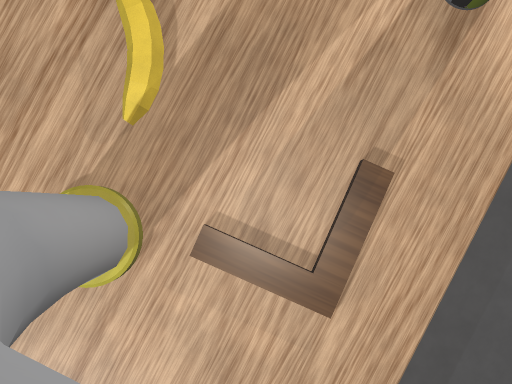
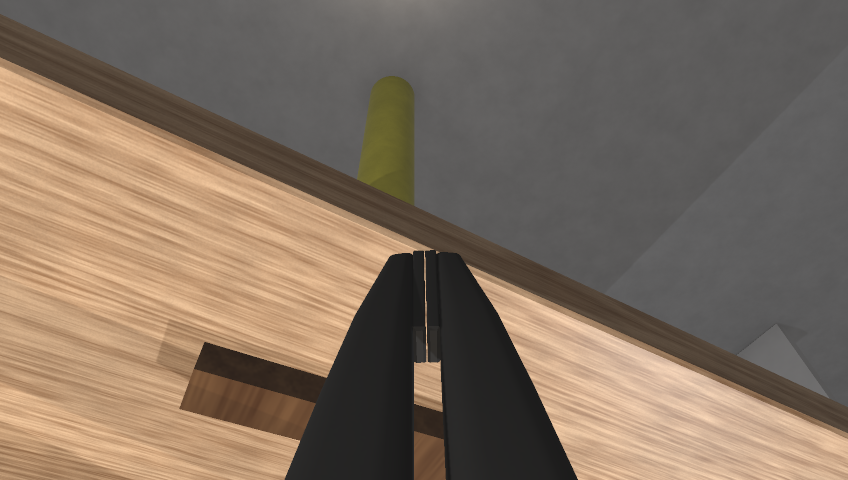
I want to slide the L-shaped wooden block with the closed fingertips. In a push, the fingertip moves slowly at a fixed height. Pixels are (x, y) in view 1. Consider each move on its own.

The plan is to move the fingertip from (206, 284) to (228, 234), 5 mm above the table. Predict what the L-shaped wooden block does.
It slides, and turns clockwise by about 20° (seen from above).

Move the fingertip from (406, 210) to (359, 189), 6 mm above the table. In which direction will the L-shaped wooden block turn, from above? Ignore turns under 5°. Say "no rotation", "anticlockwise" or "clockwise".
anticlockwise

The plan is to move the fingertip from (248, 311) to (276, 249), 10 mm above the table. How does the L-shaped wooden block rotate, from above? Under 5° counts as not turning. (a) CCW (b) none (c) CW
c

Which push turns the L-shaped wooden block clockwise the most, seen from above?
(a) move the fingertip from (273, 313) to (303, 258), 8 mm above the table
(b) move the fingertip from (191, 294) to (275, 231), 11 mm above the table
(b)

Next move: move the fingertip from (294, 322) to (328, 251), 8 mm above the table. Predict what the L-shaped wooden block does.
It slides, and turns counterclockwise by about 25° (seen from above).

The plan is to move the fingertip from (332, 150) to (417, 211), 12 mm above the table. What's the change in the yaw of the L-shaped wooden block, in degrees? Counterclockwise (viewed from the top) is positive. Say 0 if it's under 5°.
-34
